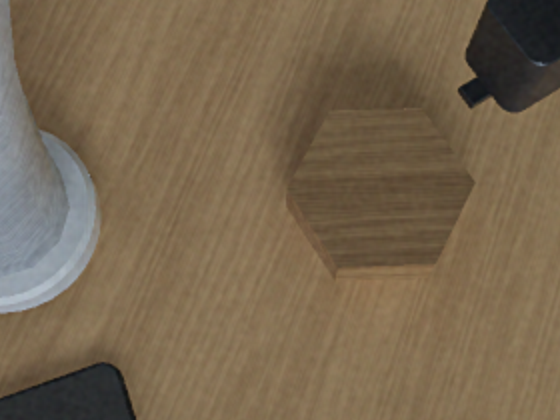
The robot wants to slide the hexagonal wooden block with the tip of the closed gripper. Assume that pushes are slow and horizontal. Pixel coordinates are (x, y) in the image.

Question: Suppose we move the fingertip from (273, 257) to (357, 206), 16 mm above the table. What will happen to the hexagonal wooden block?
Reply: It slides along with almost no turn.
